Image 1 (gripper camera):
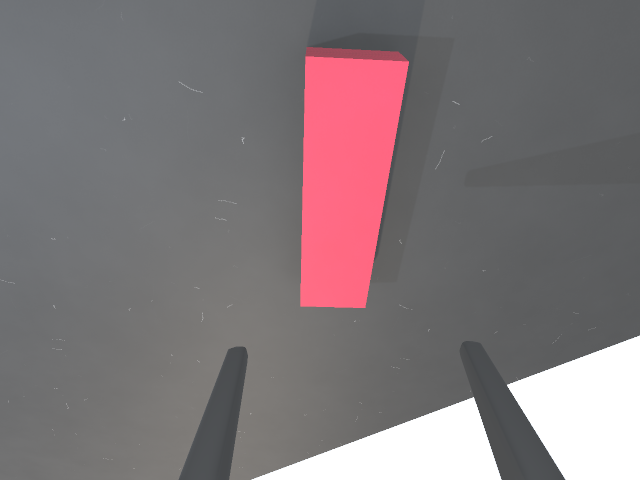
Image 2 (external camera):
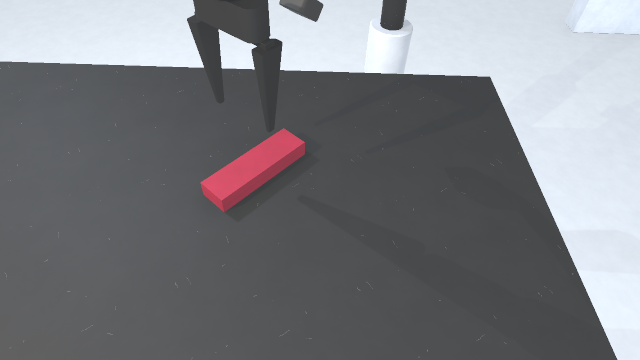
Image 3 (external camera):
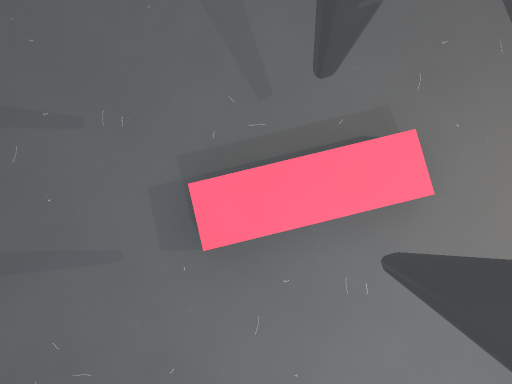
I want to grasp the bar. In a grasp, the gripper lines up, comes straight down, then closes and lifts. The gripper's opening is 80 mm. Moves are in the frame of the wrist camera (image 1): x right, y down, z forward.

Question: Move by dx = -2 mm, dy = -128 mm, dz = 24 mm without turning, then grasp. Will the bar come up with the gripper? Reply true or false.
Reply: false
